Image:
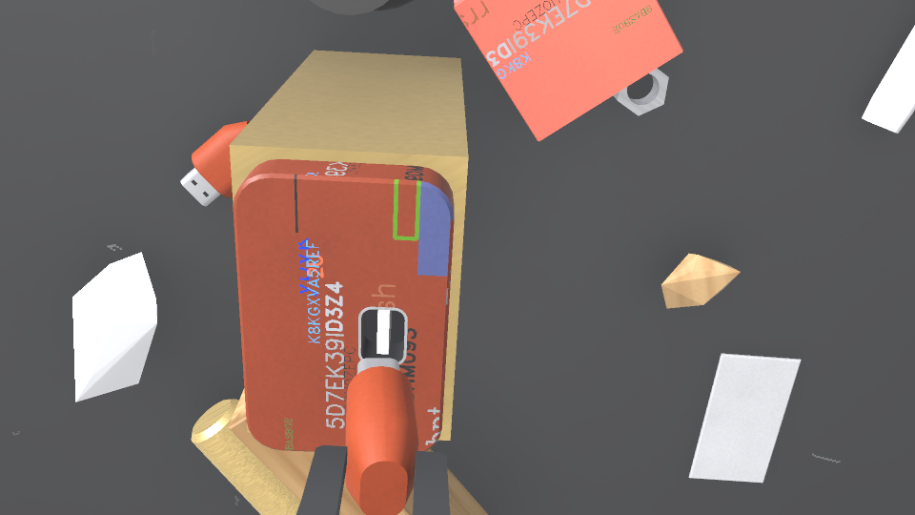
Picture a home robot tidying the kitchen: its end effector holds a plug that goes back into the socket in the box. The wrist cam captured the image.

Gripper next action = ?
Tilt the plug's tail end 7° left, pivoting on its tip. Shift the plug 4.1 mm to the near side. Then guide it straight in.

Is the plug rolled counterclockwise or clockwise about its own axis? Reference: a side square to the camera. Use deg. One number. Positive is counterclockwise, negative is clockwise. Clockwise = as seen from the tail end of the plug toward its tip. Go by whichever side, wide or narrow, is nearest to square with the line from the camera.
-5

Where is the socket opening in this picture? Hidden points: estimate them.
(382, 336)

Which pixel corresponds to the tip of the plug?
(377, 382)

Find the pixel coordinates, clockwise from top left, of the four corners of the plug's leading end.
(357, 357), (399, 357), (396, 407), (355, 407)

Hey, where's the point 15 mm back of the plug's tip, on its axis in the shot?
(380, 439)

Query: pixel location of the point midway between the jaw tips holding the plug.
(381, 456)

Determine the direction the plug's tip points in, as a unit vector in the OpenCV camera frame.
[-0.12, -0.43, 0.89]

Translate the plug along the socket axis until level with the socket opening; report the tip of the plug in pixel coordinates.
(381, 356)

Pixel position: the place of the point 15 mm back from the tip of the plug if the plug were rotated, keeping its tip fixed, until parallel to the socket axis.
(369, 437)
